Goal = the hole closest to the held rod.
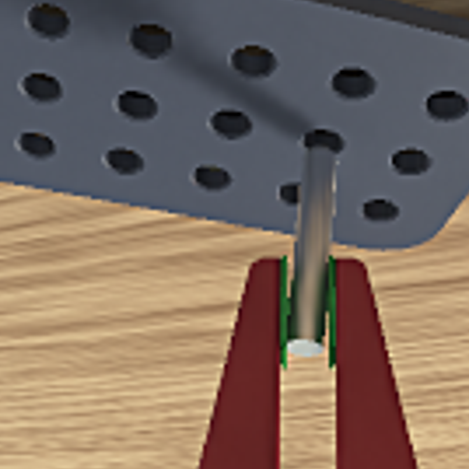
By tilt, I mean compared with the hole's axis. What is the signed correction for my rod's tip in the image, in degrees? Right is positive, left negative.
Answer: -2°

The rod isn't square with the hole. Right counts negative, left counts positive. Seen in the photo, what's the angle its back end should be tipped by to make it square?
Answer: -2°
